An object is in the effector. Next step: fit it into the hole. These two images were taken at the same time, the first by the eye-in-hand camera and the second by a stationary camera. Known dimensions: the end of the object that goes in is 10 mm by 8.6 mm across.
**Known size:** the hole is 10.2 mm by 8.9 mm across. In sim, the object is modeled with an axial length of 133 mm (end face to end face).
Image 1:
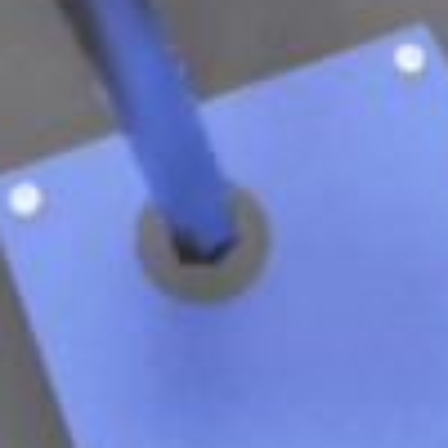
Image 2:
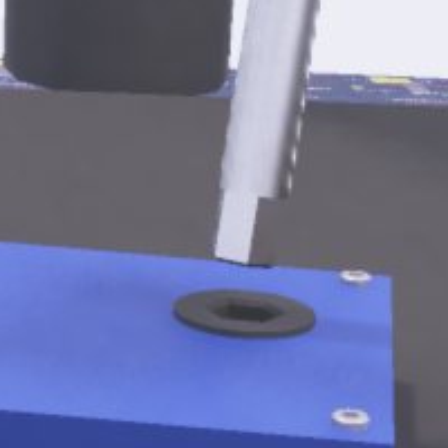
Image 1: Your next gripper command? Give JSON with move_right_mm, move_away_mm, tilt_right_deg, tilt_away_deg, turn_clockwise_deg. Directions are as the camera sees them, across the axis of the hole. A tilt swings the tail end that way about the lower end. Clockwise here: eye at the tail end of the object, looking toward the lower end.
{"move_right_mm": -0.2, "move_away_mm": 0.9, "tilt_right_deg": 10, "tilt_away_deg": -1, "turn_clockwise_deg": -20}
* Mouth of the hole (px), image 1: [202, 235]
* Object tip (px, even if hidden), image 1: [203, 223]
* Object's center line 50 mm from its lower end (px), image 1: [128, 49]
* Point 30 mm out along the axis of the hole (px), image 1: [202, 148]
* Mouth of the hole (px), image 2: [244, 309]
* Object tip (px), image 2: [242, 262]
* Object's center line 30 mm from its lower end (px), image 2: [276, 48]
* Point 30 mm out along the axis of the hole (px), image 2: [260, 100]
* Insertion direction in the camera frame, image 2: [-0.08, 0.93, 0.36]
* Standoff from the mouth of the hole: 0.0068 m
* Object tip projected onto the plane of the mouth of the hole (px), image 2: [238, 309]
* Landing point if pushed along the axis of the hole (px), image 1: [203, 241]
